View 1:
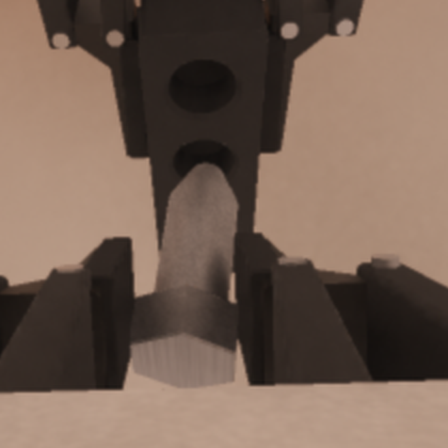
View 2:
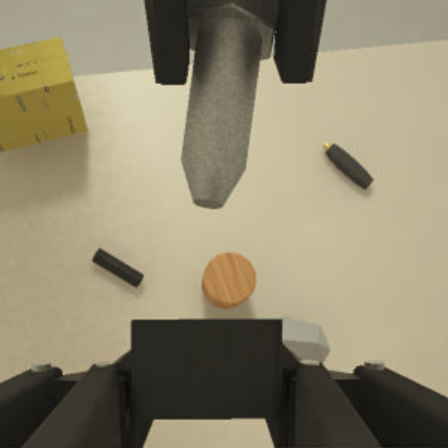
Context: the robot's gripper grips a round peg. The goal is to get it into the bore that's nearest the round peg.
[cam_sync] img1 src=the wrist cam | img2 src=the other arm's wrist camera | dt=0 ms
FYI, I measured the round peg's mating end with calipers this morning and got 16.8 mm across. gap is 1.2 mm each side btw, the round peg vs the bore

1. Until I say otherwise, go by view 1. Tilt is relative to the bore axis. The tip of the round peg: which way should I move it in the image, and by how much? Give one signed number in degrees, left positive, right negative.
8°
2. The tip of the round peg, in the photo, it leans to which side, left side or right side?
right
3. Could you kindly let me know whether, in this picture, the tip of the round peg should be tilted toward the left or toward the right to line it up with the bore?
The tip should be tilted toward the left.
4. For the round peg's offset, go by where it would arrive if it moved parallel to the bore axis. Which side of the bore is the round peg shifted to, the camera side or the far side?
The far side, 1.5 mm.
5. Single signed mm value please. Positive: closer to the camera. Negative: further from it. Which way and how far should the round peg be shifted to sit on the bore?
1.5
